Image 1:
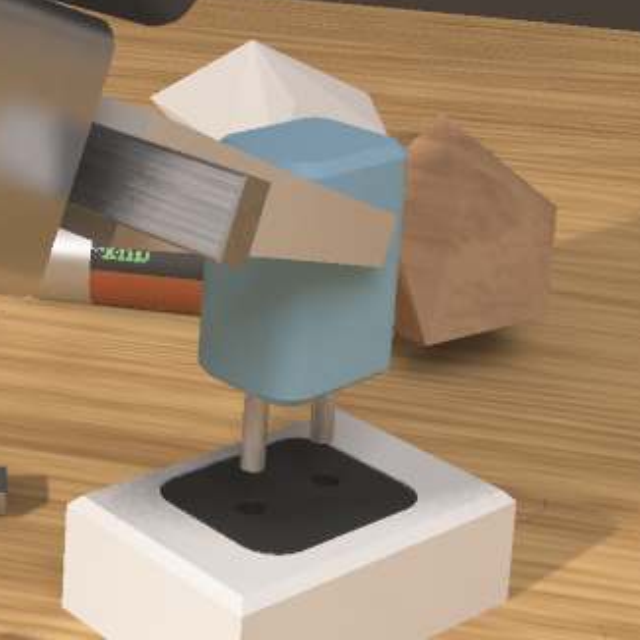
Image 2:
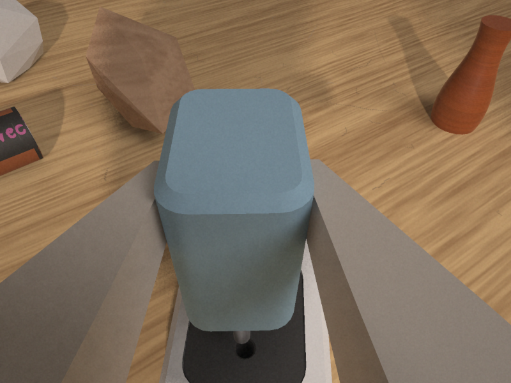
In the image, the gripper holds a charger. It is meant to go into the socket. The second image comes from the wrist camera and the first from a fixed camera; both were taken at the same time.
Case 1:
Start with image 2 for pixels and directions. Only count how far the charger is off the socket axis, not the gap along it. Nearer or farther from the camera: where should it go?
nearer
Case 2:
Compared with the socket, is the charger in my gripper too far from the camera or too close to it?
It's too far from the camera.
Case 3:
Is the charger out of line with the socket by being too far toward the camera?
No
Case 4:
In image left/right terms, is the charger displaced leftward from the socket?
Yes
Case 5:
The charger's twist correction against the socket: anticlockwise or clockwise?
The twist correction is clockwise.
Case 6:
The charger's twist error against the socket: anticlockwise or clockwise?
The twist error is anticlockwise.
